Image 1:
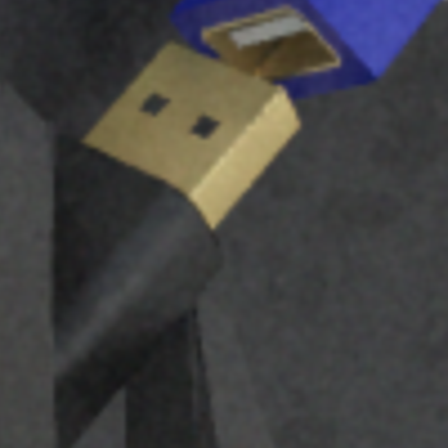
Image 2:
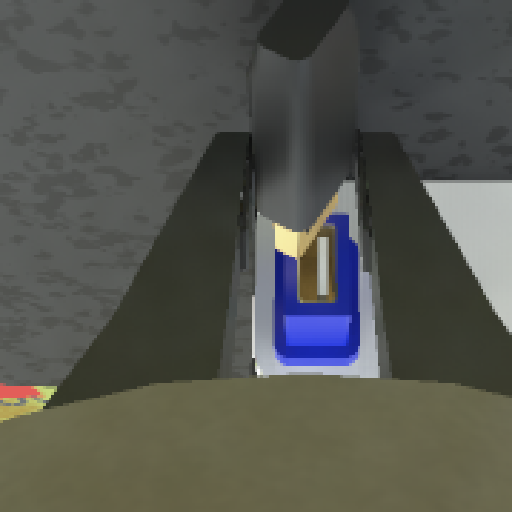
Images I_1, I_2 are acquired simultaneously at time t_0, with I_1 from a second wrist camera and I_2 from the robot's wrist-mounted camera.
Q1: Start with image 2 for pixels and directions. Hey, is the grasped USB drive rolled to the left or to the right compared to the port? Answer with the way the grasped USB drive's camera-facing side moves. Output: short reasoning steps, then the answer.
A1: Across its tip, its midline runs from (294, 219) to (318, 232)
Matched to the port, that would run from (291, 226) to (320, 225)
So it's rolled about 31° to the left
Final answer: left
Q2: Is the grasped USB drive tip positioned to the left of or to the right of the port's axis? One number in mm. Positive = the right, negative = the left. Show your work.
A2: Tip at (306, 225), port at (317, 263)
Gap along the axis ≈ 0.7 mm
Pushed straight in, it lands at (306, 227)
Its miss has a component of 11.5 px to the left
Scale that way ≈ 6.37 px/mm
Offset = 11.5 / 6.37 = 1.8 mm
Final answer: -1.8
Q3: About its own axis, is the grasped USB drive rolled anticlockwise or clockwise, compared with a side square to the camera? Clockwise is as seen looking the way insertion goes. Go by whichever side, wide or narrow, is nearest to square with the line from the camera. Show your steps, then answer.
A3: Across its tip, its midline runs from (294, 219) to (318, 232)
Square to the camera, that would run from (291, 226) to (320, 225)
So it's rolled about 31° clockwise
Final answer: clockwise
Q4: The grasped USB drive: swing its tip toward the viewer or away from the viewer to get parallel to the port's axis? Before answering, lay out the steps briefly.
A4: If it were straight, the grasped USB drive would be seen about 26° from end-on
It's seen about 31° from end-on
Its back end leans 31 - 26 = 5° away from the viewer, so its tip points toward the viewer
Final answer: away
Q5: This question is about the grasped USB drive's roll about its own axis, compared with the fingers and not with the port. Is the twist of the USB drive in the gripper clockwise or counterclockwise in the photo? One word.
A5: clockwise
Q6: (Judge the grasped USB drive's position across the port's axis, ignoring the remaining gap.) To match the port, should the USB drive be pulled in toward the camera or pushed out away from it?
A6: Pulled in
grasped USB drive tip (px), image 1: (235, 81)
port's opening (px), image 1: (268, 47)
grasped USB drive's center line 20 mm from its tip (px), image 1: (70, 273)
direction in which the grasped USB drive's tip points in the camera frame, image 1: [0.62, -0.73, 0.28]
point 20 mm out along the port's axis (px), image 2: (318, 206)
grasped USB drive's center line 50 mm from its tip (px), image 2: (303, 19)
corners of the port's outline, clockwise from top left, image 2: (300, 226), (333, 226), (334, 301), (300, 301)
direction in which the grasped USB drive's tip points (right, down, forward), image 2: [0.01, 0.55, 0.84]
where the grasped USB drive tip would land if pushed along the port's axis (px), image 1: (240, 75)
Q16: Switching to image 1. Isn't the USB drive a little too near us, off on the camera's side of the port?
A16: No
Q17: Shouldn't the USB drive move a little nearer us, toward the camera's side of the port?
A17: Yes
